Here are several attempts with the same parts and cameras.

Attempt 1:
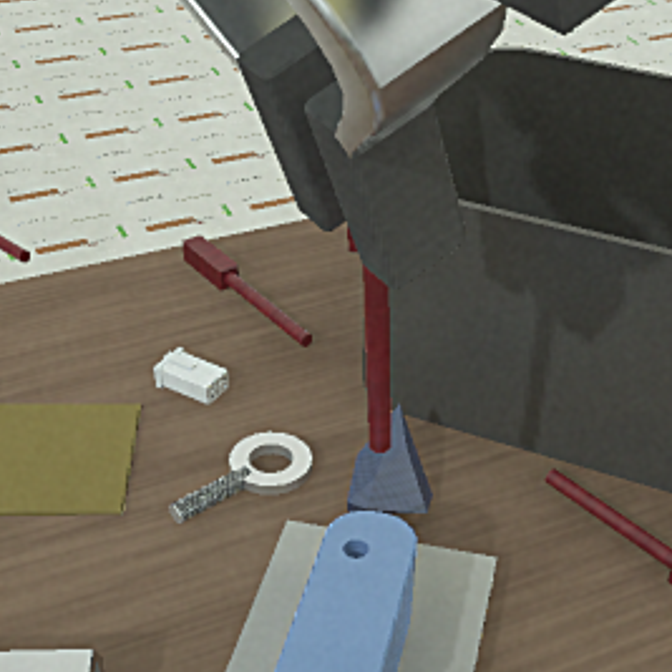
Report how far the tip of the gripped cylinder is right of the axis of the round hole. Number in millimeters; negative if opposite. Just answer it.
4
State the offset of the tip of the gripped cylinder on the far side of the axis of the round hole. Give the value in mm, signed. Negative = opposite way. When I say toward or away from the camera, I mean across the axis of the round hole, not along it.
2
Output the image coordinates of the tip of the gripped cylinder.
(380, 445)
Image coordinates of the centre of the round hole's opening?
(355, 548)

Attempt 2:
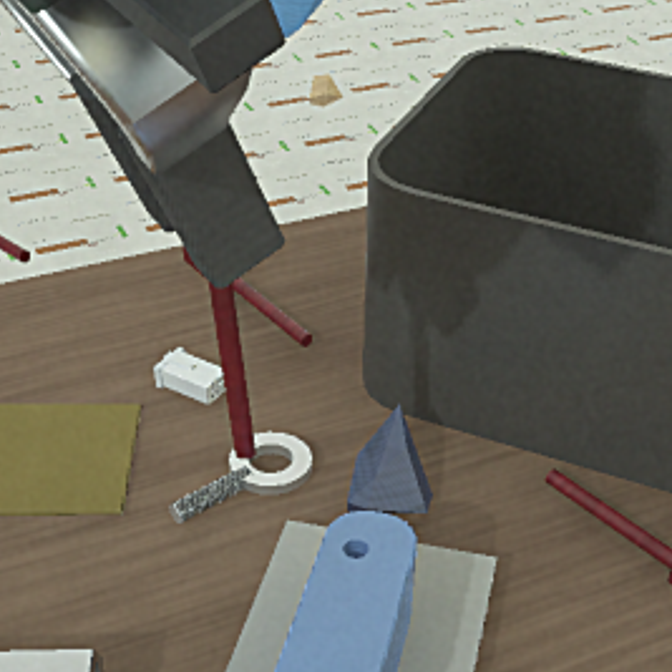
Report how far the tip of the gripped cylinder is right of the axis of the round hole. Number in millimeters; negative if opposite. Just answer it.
-23
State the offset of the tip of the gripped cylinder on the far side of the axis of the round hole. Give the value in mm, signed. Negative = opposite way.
12
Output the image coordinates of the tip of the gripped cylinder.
(245, 453)
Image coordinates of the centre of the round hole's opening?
(355, 548)

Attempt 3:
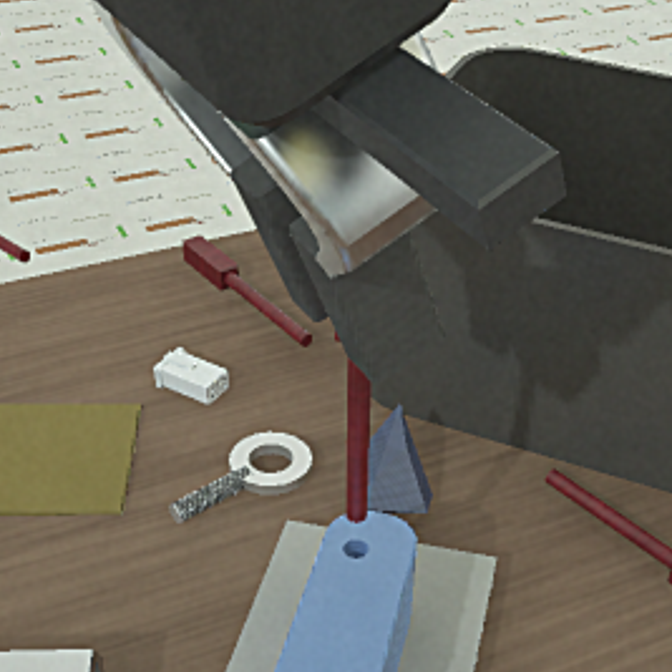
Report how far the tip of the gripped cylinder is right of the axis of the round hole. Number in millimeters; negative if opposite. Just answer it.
0
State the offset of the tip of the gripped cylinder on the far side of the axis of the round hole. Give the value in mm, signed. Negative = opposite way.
0
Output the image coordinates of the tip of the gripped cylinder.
(356, 515)
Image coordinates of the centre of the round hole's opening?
(355, 548)

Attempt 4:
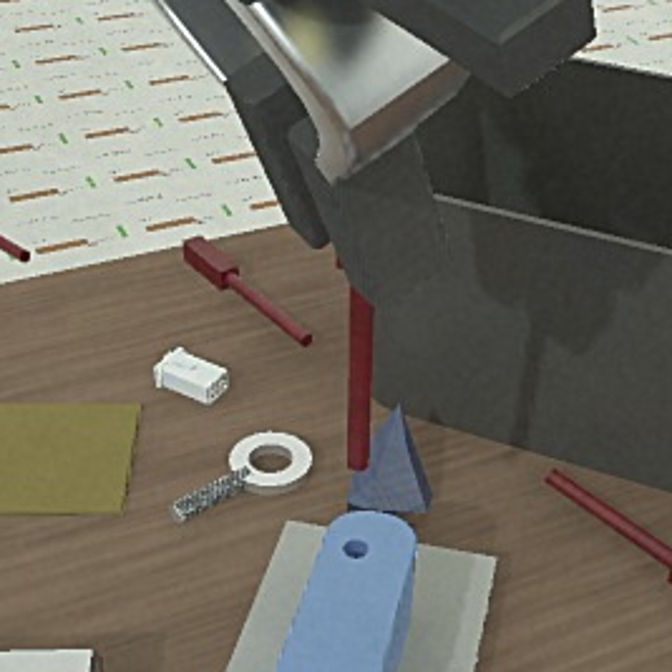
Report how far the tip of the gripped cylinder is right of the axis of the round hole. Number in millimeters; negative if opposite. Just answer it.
0
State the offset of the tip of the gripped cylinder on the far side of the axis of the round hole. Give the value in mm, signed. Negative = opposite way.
0
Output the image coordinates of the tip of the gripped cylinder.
(357, 464)
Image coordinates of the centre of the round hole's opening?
(355, 548)

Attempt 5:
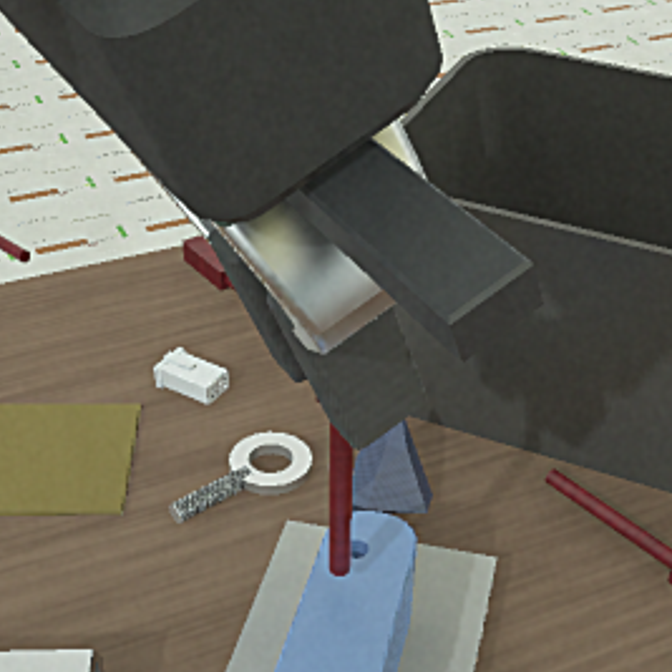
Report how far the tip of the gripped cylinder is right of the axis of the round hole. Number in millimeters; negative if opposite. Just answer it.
-3
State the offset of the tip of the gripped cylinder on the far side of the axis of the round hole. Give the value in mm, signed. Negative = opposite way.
-11
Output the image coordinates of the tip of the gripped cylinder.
(339, 568)
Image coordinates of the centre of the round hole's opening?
(355, 548)

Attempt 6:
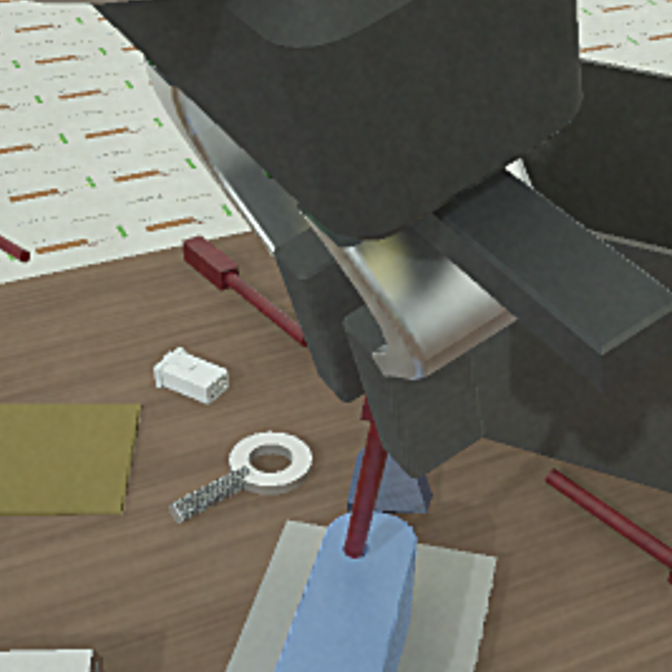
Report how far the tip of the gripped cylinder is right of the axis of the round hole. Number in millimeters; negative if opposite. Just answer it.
0
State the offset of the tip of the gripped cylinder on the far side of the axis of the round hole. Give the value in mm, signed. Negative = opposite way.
-4
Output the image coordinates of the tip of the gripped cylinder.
(353, 549)
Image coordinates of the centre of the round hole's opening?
(355, 548)

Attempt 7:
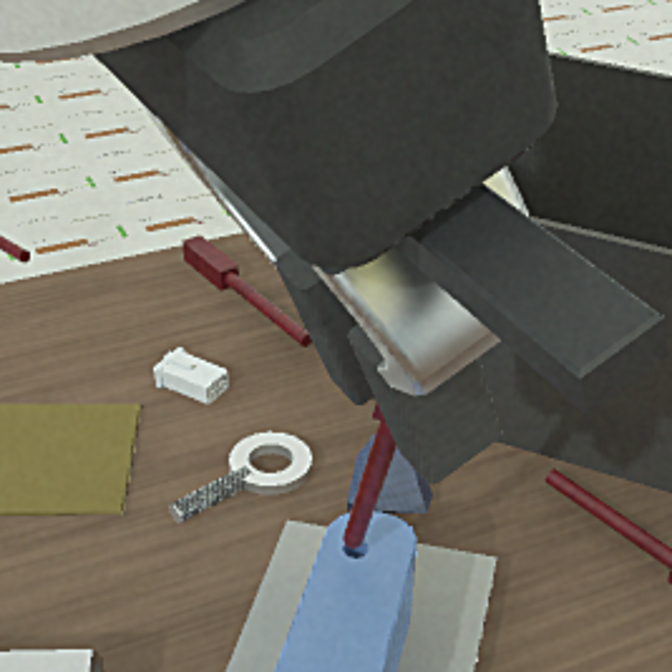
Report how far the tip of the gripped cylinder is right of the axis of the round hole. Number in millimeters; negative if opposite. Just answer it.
-1
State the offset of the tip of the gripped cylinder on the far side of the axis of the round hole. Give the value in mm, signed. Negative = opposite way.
-2
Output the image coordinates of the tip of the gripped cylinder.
(353, 539)
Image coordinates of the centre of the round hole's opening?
(355, 548)

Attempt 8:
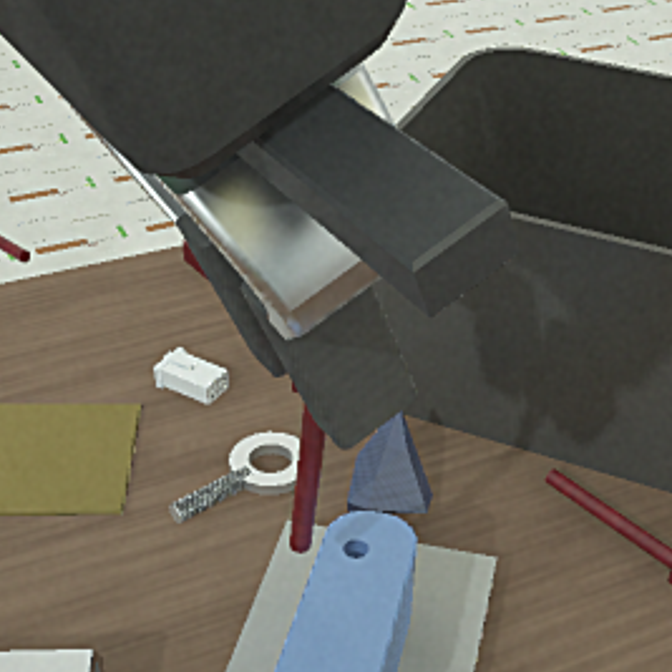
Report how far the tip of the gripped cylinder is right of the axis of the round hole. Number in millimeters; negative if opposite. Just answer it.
-12
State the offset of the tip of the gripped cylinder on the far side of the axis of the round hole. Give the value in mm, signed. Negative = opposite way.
-11
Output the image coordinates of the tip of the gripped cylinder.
(300, 544)
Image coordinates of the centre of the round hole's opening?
(355, 548)
